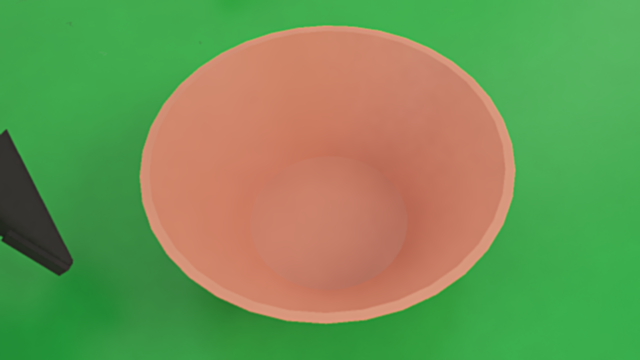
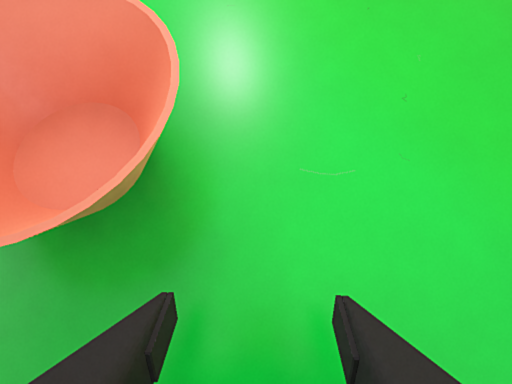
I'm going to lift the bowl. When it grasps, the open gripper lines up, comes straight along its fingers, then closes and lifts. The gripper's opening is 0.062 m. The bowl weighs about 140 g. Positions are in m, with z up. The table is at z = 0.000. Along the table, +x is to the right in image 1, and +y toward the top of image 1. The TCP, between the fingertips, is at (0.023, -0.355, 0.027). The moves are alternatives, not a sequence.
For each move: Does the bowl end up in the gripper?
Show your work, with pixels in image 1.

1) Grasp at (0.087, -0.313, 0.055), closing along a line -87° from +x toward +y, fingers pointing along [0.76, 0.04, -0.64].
Open fingertips: (187, 142) and (173, 282)
Their height above the table: 0.055 m
Way in: a finger hits the bowl at (156, 139).
Answer: No.

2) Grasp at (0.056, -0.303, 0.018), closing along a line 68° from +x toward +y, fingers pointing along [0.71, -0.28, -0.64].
Open fingertips: (91, 295) and (168, 179)
Their height above the table: 0.018 m
Way in: clear.
Between the pads: nothing. They close 0.016 m to the side of it.
Answer: No.
